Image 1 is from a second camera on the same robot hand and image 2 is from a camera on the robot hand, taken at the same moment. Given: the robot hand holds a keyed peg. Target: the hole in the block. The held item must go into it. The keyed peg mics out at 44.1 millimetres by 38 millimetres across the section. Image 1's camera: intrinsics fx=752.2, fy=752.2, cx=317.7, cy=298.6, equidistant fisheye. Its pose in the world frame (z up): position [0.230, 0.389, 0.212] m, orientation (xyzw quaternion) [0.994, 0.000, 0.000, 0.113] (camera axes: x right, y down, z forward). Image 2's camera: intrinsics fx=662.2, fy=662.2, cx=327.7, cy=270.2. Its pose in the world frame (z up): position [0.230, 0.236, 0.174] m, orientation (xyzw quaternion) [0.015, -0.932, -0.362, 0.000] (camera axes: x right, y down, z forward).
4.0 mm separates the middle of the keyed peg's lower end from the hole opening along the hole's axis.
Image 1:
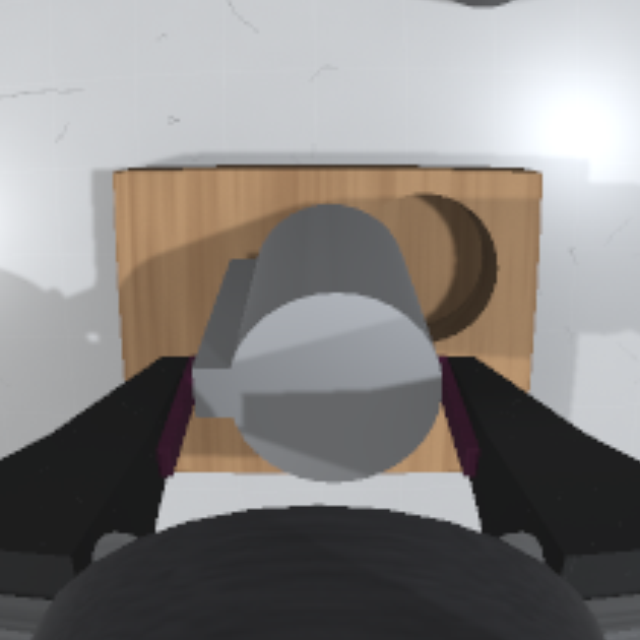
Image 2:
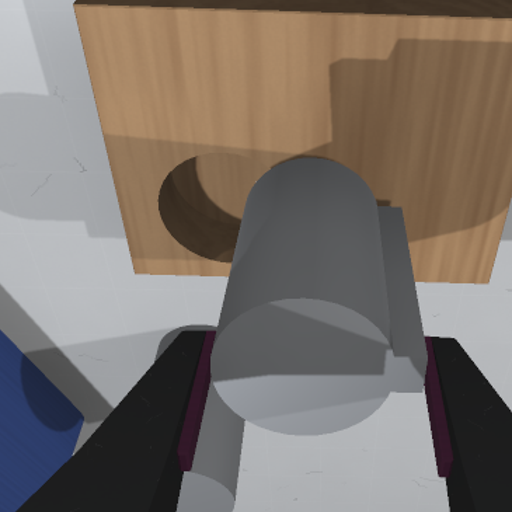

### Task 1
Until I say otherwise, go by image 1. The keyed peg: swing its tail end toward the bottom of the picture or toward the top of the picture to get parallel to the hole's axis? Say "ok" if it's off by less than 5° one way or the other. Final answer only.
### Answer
up
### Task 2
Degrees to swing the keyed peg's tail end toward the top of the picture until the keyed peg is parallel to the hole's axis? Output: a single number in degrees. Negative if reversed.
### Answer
8
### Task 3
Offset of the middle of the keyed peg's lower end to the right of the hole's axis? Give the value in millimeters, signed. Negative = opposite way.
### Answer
-24.2
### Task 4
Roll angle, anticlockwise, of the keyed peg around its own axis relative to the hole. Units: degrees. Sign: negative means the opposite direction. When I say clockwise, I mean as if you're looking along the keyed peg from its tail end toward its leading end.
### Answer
0
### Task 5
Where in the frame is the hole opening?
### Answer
(423, 269)
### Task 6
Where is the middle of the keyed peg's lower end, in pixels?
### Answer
(330, 277)
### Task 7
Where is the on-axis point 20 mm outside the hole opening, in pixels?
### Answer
(434, 285)
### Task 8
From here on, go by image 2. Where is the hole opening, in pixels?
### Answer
(227, 211)
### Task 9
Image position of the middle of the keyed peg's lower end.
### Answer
(311, 219)
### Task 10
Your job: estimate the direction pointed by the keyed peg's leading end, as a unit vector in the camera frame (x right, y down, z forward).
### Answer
[0.01, -0.57, 0.82]
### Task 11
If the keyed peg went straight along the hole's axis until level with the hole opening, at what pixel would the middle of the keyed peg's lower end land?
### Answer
(311, 211)
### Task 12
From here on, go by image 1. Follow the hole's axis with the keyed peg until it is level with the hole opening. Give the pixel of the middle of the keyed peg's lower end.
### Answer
(330, 274)
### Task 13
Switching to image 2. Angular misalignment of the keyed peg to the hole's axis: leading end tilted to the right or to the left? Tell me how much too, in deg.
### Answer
1° right
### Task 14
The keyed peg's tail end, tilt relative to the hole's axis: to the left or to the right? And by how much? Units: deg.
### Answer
1° left
